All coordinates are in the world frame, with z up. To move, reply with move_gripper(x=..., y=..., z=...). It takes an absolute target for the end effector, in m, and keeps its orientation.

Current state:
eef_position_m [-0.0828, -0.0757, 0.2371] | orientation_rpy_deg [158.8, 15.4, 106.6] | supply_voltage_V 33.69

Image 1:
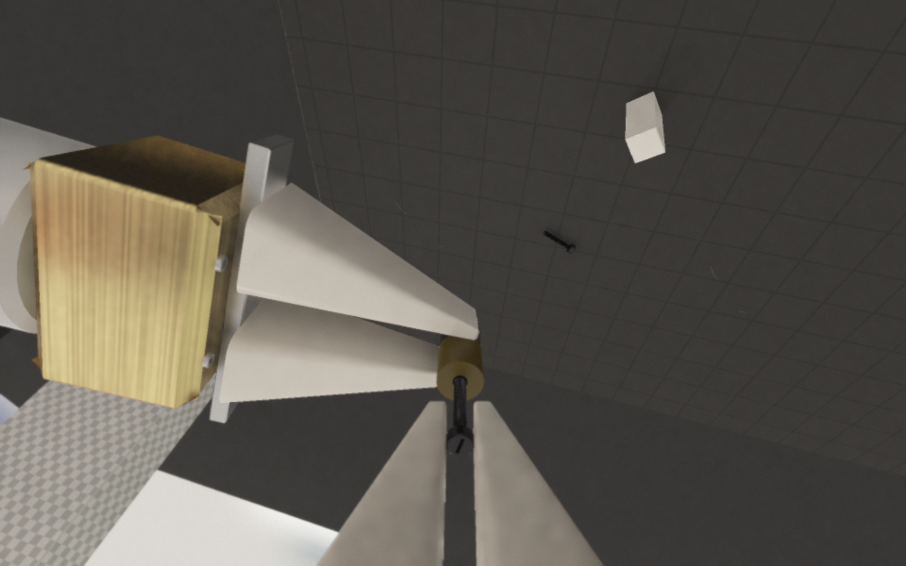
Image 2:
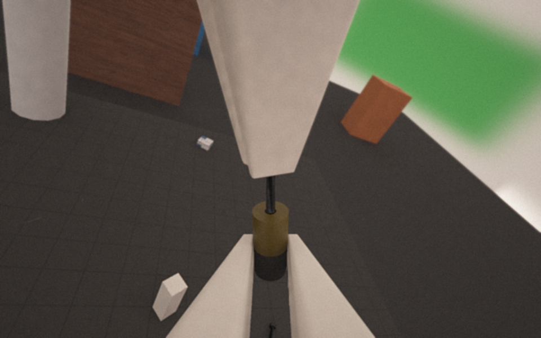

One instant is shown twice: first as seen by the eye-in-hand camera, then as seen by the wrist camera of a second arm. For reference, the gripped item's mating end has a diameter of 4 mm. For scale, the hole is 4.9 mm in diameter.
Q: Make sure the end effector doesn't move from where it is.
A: move_gripper(x=-0.0828, y=-0.0757, z=0.2371)
